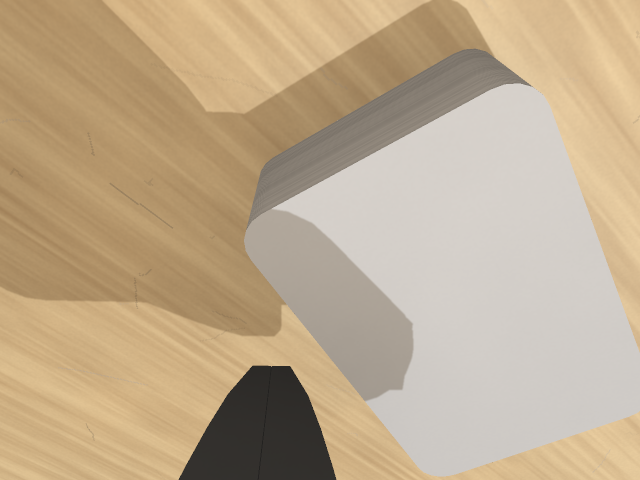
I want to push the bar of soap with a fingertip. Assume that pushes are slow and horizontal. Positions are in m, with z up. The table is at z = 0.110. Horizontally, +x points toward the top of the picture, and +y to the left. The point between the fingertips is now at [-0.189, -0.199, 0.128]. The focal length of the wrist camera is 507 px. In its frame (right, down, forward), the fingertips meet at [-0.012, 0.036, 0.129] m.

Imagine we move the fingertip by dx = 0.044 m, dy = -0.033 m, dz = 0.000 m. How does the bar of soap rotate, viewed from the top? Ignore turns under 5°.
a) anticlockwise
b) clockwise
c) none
b

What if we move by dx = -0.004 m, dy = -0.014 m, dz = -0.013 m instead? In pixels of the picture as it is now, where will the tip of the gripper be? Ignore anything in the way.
[328, 358]

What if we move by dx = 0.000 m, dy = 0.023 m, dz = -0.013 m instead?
[193, 346]

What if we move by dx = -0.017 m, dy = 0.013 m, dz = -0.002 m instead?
[228, 418]

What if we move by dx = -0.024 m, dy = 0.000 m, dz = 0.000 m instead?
[276, 442]

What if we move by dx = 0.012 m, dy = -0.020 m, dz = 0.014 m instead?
[357, 393]
